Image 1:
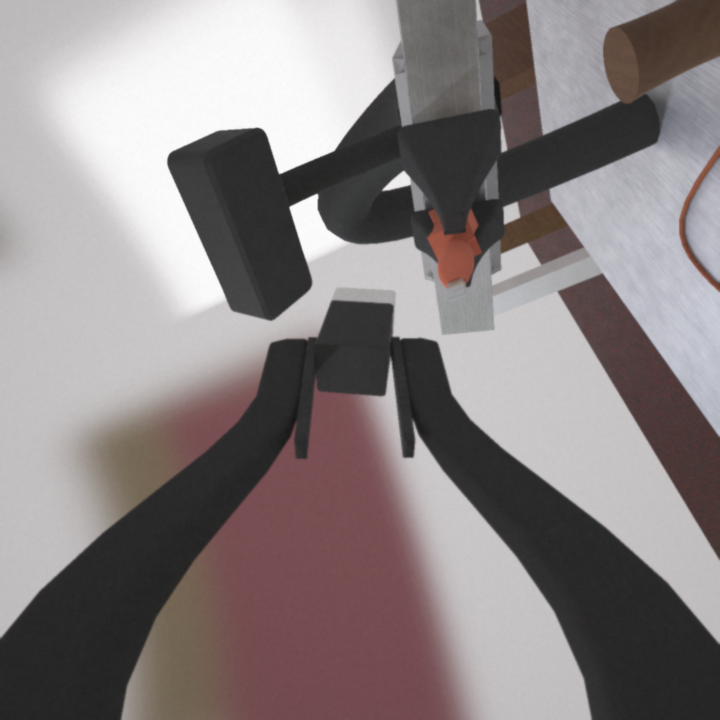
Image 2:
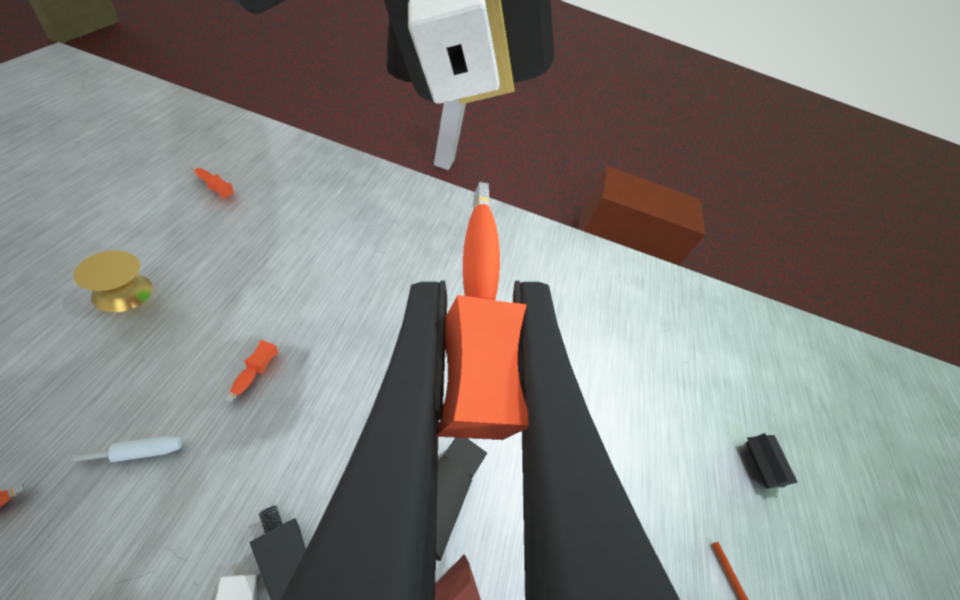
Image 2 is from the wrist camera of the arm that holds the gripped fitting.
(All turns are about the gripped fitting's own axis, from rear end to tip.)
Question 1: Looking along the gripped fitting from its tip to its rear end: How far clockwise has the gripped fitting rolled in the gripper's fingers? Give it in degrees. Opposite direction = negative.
-17
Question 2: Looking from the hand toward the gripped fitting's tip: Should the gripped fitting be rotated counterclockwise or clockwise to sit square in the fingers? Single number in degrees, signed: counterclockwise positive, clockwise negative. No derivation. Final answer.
17
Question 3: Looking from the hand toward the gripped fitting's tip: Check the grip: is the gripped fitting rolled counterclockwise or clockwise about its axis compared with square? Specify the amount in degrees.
Clockwise, 17°
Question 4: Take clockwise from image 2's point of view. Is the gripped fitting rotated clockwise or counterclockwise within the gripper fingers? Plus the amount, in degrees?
Clockwise, 17°
